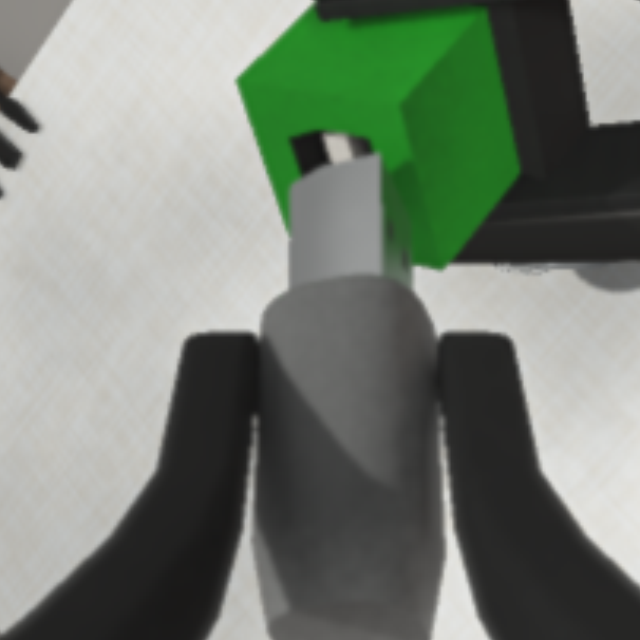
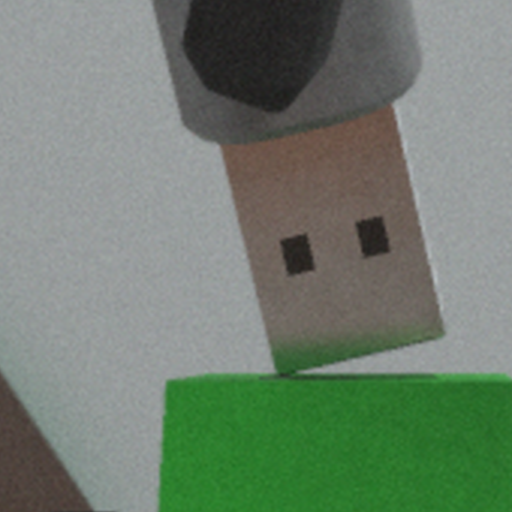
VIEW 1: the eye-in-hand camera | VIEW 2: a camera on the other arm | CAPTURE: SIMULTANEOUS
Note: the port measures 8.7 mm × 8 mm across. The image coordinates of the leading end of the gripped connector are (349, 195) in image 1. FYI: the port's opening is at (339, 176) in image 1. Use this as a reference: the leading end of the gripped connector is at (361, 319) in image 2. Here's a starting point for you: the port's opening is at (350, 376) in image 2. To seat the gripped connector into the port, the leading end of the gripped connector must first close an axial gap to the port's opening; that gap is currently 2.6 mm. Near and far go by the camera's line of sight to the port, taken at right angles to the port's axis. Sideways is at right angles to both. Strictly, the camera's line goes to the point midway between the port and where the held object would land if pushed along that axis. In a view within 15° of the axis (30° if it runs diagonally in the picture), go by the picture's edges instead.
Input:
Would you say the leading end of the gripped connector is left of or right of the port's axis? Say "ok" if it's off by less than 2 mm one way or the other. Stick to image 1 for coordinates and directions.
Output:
ok

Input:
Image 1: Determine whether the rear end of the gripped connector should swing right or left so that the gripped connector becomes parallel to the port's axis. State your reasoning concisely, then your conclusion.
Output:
Tip at (349, 195)
30 mm back along its center line: (349, 553)
If it were straight, that would be at (103, 478)
The difference has a component of 231.3 px right
At about 15.67 px/mm, that's 231.3 / 15.67 = 14.8 mm
Its rear end leans asin(14.8 / 30) = 30° that way, so its tip points left
=> Left

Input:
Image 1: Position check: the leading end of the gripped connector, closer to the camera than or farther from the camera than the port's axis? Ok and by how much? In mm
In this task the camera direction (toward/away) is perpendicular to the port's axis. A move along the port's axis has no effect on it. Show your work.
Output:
Image 1: tip at (349, 195), port at (339, 176)
Image 2: tip at (361, 319), port at (350, 376)
Let g be the gap along the axis, d the offset away from image 1's camera, and s the offset to the right in image 1
s ≈ 1.5 mm
In image 1 it looks 0.6 mm out along the axis: 0.79 g + 0.61 d = 0.6
In image 2 it looks 2.5 mm out along the axis: 1.0 g + 0.02 d - 0.02 s = 2.5
Solving: g = 2.6 mm, d = -2.4 mm
=> Closer, 2.4 mm
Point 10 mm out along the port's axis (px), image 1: (267, 257)
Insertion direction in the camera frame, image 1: [0.53, -0.65, 0.55]
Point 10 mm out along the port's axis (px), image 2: (354, 166)
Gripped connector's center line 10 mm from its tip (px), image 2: (315, 127)
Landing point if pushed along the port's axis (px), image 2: (360, 377)
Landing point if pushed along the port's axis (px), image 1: (367, 175)

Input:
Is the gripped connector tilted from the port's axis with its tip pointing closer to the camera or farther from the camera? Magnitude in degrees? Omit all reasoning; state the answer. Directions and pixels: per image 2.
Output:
Farther, 29°

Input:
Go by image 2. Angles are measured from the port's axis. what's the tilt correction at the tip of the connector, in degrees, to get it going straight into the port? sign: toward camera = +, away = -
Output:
+29°

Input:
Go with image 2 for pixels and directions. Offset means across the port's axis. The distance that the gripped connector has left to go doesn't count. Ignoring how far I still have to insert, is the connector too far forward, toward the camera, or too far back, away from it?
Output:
It's too far forward.
